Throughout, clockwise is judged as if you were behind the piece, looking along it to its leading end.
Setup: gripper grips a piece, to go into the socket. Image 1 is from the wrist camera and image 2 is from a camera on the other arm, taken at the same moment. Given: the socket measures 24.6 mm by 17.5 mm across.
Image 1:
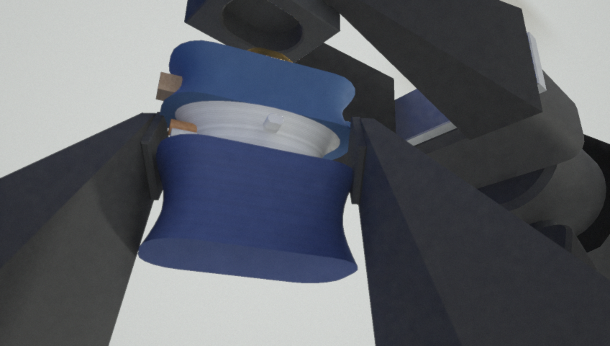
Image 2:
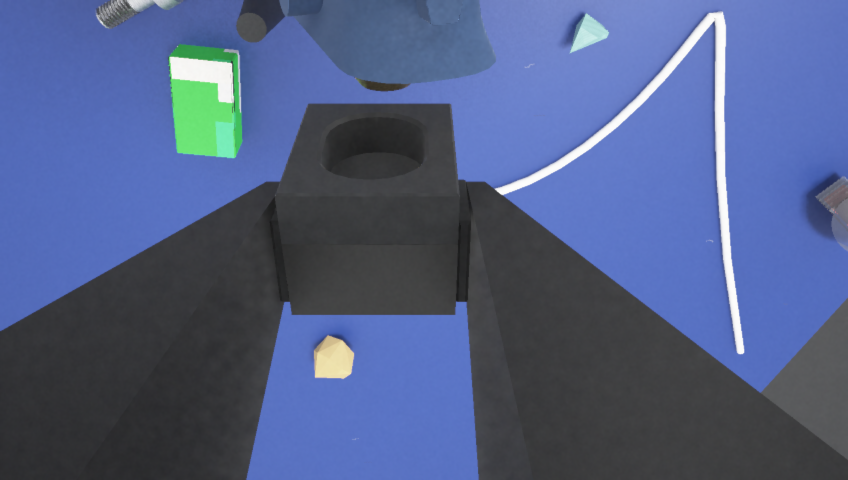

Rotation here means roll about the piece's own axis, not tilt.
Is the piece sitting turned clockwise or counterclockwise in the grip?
Clockwise

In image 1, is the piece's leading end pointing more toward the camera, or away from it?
Away
